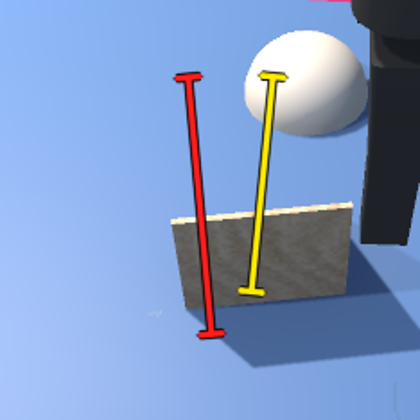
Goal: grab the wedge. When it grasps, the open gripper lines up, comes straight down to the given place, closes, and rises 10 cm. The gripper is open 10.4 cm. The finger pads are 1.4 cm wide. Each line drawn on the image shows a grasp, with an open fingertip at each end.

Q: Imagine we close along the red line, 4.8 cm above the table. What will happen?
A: The fingers miss it, and close on air.
